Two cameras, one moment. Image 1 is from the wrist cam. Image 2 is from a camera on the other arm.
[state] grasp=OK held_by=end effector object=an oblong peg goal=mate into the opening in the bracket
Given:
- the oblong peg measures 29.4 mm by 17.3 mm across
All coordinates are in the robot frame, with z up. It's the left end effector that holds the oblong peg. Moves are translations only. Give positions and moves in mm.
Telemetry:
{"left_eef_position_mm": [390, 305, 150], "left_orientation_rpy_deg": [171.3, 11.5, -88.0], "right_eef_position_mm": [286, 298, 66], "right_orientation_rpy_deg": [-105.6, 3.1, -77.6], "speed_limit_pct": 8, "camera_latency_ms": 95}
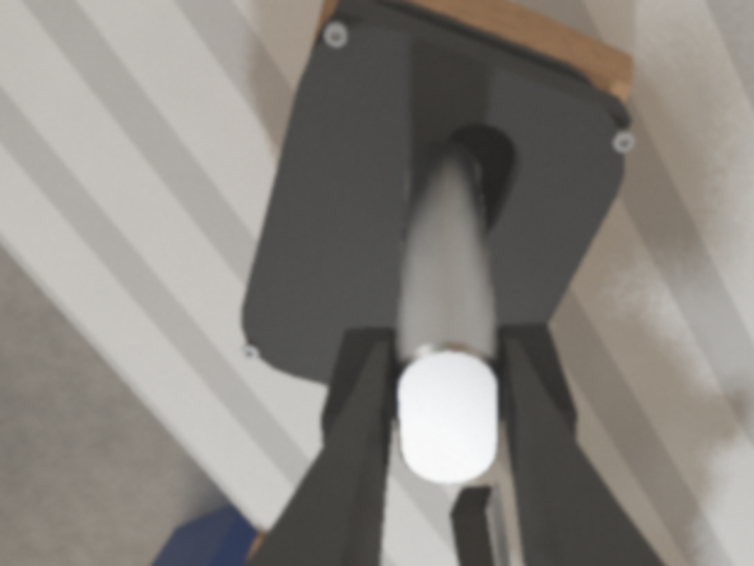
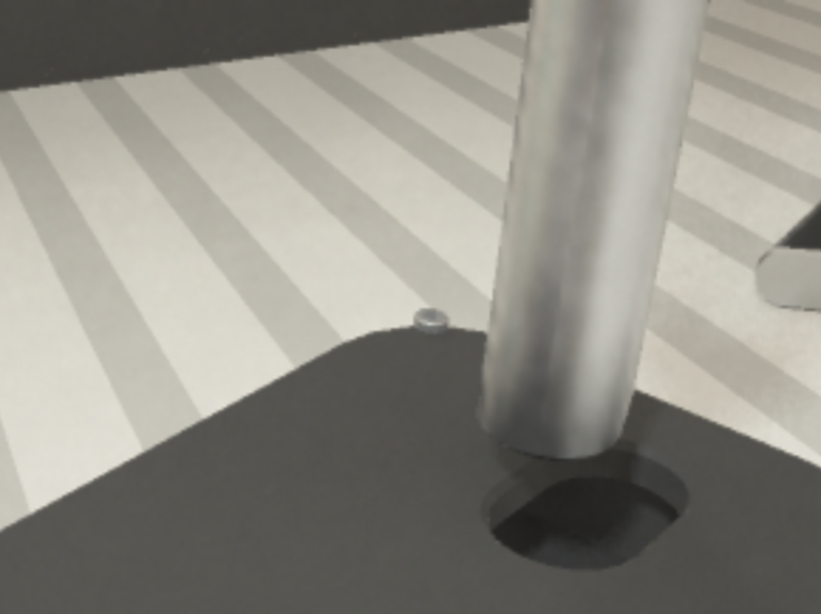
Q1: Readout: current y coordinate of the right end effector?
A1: 298
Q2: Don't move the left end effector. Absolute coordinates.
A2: [390, 305, 150]
